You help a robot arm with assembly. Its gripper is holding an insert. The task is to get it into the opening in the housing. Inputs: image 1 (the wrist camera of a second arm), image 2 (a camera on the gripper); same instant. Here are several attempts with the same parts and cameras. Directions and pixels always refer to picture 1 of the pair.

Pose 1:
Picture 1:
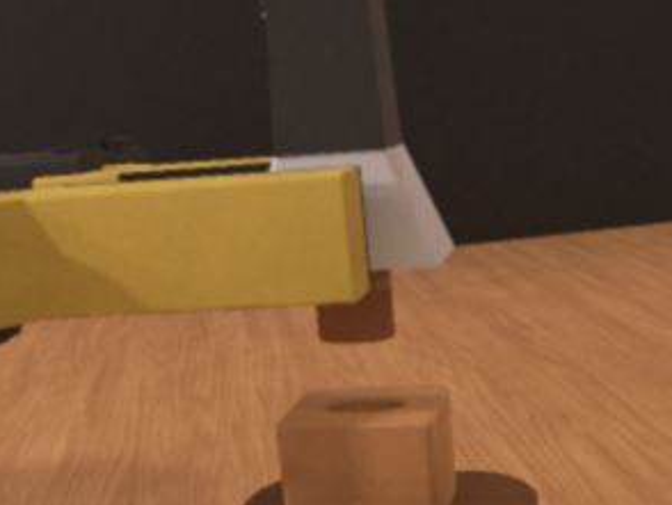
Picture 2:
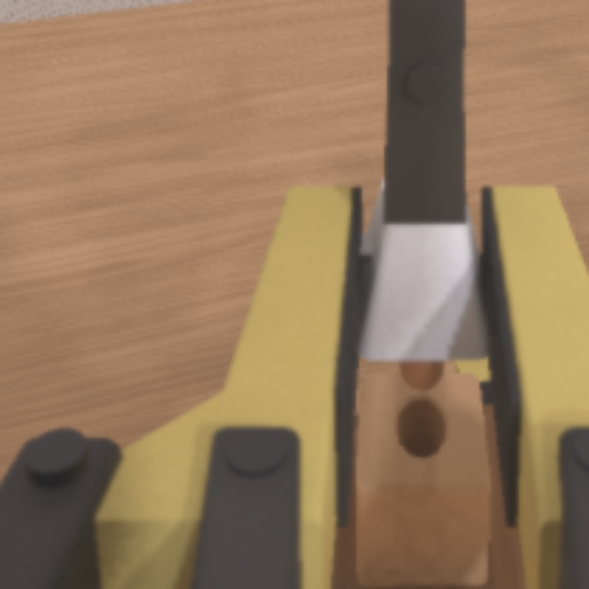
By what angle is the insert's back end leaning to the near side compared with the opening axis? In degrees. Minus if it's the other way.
0.2

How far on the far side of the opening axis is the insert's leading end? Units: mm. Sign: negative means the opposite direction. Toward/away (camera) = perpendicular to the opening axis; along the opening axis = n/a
0.0

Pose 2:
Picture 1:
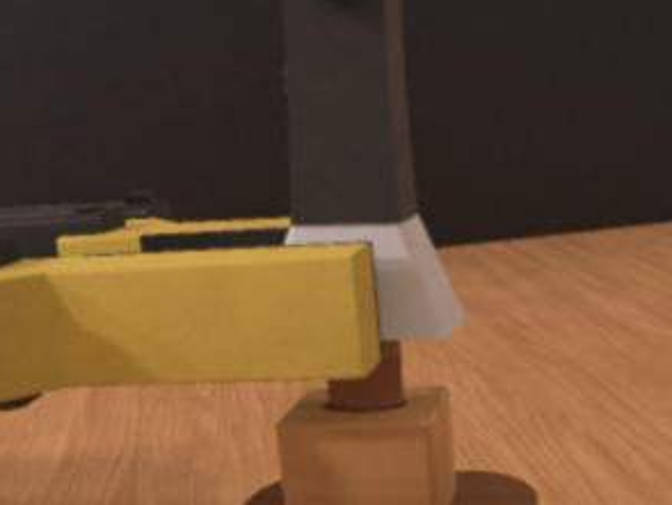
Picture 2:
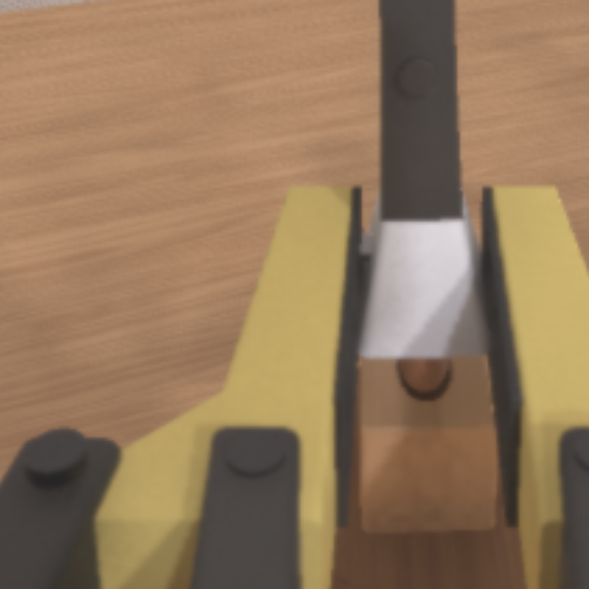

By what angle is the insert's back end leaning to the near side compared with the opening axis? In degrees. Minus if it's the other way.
-0.6

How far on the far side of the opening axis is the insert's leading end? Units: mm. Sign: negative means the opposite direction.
0.0
